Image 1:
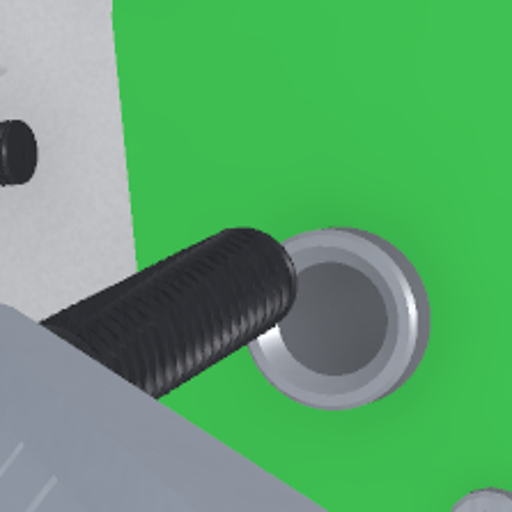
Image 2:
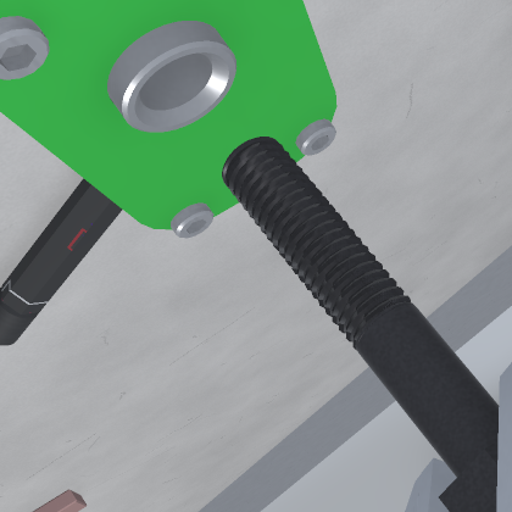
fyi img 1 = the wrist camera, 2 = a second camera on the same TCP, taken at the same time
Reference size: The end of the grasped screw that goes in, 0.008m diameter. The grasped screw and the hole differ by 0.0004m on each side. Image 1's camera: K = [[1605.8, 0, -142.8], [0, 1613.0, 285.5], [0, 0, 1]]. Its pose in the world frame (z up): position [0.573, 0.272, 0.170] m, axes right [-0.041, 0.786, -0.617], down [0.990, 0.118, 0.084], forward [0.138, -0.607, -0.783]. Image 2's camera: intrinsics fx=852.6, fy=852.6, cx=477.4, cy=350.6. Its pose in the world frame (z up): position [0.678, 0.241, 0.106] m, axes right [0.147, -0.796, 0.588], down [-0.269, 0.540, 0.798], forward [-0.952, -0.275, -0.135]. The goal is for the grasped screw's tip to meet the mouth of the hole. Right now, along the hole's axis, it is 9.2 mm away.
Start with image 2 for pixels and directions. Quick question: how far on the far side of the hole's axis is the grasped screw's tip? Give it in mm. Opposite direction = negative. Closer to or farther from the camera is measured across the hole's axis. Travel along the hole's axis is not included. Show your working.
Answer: Image 2: tip at [251, 161], hole at [183, 91]
Image 1: tip at [248, 278], hole at [324, 320]
Let g be the gap along the axis, d the offset away from image 2's camera, and s the offset to the right in image 2
s ≈ 1.6 mm
In image 2 it looks 10.0 mm out along the axis: 0.85 g + 0.53 d = 10.0
In image 1 it looks -4.4 mm across the axis (down is positive): -0.98 d - 0.19 s = -4.4
Solving: g = 9.2 mm, d = 4.2 mm
=> 4.2
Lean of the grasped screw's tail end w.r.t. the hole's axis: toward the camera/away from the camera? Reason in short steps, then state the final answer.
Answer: If it were straight, the grasped screw would be seen about 64° from end-on
It's seen about 54° from end-on
Its tail end leans 64 - 54 = 10° toward the camera, so its tip points away from the camera
=> toward
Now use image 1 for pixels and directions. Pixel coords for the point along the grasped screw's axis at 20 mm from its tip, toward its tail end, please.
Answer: [107, 357]
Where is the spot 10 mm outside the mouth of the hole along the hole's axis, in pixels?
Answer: [270, 334]
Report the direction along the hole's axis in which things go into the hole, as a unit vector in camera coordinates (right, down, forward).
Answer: [0.62, -0.08, 0.78]
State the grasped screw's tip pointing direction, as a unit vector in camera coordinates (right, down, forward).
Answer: [0.63, -0.25, 0.74]
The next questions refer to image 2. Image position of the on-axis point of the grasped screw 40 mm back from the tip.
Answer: [466, 427]
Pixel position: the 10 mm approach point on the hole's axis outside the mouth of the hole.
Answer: [232, 160]
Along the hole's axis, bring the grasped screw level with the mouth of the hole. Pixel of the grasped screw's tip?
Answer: [206, 100]
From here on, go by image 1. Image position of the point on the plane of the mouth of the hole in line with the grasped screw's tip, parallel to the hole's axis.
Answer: [299, 268]
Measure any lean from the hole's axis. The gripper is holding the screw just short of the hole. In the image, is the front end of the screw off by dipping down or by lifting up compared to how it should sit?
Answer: up
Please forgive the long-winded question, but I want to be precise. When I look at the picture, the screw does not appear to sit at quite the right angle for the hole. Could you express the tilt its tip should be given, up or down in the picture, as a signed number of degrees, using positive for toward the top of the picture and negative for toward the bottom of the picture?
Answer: -9°
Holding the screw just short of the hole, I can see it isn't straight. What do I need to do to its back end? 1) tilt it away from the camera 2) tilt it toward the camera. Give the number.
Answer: 2
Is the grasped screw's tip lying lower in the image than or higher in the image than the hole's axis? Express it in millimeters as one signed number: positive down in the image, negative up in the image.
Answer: -4.3
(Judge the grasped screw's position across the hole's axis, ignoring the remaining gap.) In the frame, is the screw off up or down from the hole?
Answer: up
